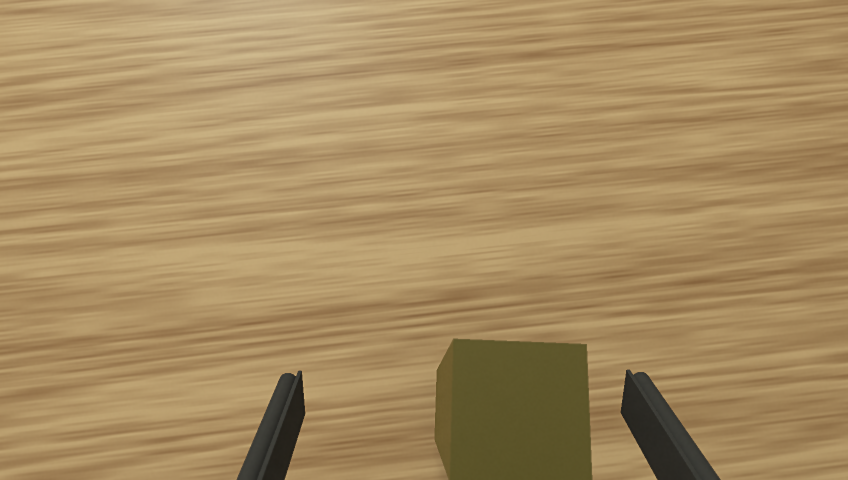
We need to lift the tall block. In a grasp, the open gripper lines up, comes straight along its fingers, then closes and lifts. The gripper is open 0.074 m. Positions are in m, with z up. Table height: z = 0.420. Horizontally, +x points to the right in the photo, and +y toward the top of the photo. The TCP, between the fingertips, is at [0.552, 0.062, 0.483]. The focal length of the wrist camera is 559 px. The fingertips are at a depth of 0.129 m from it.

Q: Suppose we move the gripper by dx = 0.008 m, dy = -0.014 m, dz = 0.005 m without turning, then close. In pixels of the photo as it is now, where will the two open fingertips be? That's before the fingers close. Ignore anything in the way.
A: [330, 459] and [671, 457]

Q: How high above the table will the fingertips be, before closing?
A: 0.067 m

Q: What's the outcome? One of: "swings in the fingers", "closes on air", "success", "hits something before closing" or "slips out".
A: success

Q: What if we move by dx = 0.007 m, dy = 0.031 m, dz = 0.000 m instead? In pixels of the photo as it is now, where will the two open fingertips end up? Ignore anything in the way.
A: [339, 261] and [638, 261]

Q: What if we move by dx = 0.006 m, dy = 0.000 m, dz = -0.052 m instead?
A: [355, 394] and [586, 393]

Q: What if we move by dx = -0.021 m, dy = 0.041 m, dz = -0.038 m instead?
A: [268, 258] and [501, 258]

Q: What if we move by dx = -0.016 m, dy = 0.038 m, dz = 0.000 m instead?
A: [250, 234] and [546, 233]

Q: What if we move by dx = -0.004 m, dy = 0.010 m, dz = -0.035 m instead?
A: [316, 359] and [565, 359]
